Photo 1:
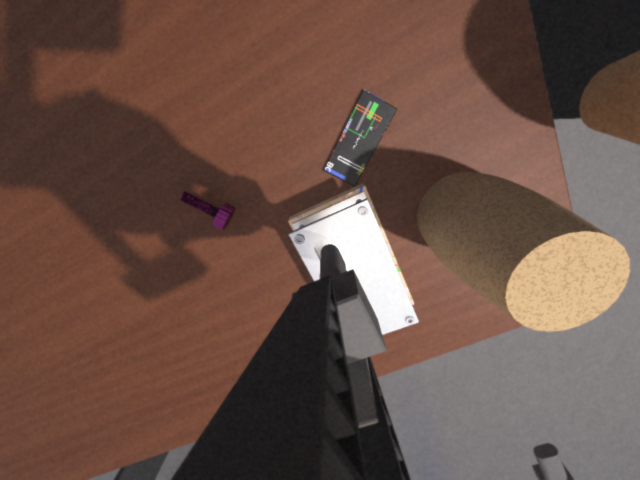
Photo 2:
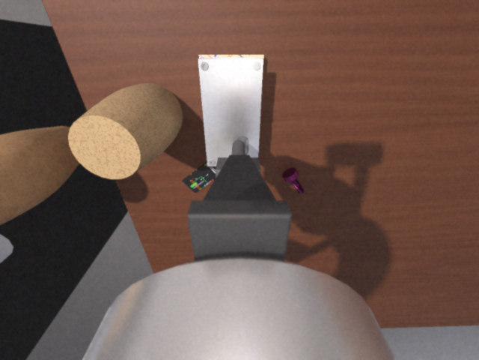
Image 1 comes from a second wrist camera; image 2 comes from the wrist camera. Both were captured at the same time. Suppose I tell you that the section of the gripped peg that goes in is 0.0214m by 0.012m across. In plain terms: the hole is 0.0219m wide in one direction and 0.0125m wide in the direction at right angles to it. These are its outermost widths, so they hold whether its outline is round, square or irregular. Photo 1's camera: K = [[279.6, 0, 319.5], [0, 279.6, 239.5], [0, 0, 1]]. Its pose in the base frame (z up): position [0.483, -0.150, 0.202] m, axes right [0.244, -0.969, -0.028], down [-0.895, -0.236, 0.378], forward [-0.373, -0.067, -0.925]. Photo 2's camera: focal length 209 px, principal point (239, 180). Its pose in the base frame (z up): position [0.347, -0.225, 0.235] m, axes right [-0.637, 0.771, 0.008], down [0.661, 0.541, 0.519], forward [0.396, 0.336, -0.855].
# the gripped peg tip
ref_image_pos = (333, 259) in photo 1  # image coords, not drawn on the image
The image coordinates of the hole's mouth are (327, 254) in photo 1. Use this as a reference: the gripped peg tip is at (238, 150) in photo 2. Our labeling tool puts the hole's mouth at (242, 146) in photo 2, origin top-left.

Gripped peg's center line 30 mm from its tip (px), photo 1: (334, 284)
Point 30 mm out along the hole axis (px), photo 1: (326, 277)
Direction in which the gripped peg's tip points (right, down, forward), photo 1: [0.02, -0.38, 0.92]
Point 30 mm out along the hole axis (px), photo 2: (243, 158)
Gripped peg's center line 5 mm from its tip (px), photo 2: (238, 152)
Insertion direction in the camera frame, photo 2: [-0.01, -0.52, 0.85]
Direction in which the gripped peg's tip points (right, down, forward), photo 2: [0.00, -0.51, 0.86]
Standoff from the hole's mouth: 10.4 mm
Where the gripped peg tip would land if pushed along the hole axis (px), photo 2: (238, 146)
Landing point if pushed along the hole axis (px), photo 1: (333, 252)
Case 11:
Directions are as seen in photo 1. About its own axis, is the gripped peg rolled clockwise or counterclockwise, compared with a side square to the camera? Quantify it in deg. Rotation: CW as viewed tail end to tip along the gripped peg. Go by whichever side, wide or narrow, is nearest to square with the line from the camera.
Counterclockwise, 21 deg
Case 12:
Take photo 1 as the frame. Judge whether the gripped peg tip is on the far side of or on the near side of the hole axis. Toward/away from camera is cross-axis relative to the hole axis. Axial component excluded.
Near side
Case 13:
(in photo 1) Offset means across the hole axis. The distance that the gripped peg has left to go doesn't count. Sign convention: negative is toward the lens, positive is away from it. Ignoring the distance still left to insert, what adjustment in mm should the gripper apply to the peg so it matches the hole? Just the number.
1.8
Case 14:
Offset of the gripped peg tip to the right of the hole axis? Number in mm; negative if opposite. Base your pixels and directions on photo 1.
3.9
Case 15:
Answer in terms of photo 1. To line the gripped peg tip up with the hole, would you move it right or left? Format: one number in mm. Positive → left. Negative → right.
3.9
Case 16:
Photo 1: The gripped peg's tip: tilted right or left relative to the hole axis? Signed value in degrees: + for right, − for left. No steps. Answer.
-1
